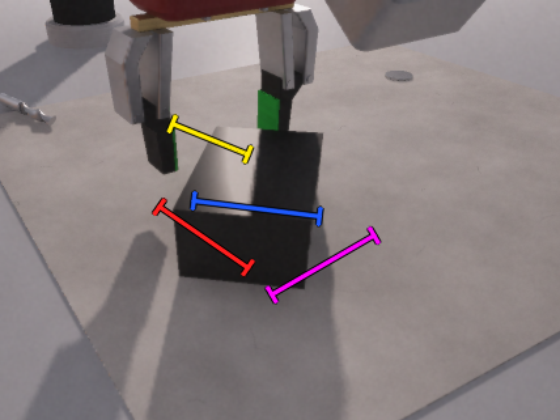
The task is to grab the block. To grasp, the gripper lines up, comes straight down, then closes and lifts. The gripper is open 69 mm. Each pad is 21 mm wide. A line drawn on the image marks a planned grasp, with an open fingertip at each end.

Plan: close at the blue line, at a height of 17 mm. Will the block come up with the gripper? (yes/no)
yes
